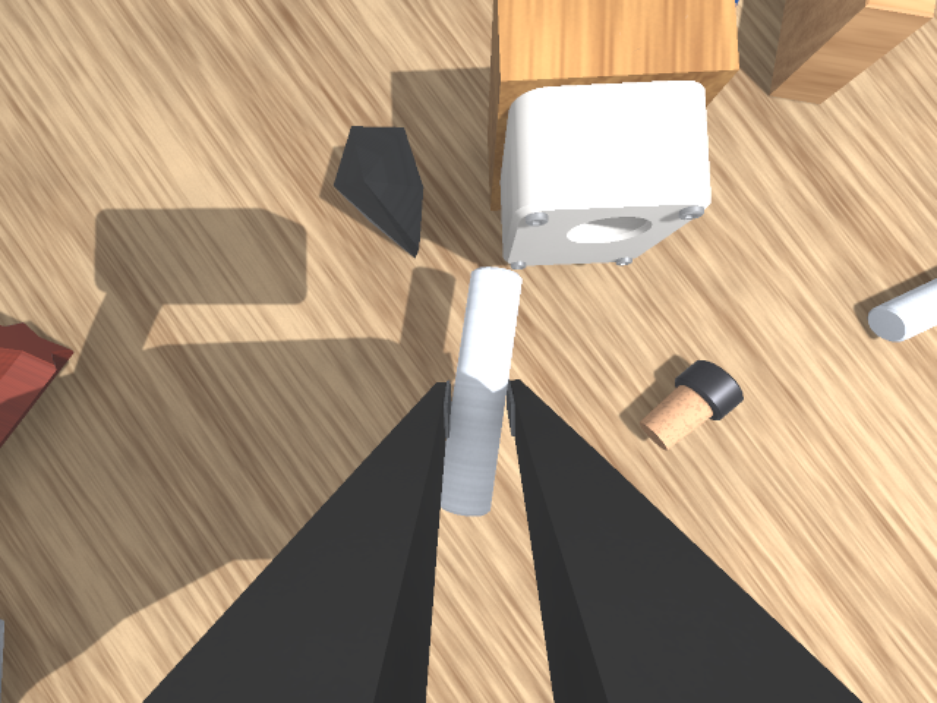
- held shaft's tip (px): (496, 274)
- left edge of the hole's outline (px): (571, 234)
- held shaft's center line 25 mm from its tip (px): (485, 356)
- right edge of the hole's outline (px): (645, 227)
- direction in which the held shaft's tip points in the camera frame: [0.14, -0.99, 0.08]
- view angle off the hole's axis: 73.4 deg
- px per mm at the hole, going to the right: 3.8
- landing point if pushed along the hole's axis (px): (495, 245)

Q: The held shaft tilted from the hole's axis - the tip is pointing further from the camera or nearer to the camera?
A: further

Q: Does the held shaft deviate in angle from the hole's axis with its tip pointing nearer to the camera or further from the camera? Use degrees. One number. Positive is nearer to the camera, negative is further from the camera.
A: -4.8

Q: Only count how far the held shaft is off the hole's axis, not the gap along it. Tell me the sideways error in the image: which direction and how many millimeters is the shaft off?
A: Left, 32 mm

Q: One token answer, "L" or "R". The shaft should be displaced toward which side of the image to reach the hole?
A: R

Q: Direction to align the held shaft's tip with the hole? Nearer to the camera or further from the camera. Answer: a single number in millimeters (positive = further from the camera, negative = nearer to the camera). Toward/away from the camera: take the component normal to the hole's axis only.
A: -4

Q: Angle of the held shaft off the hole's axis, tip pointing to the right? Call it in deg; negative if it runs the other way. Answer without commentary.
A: 9.5

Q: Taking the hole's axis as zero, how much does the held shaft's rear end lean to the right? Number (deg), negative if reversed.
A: -9.5
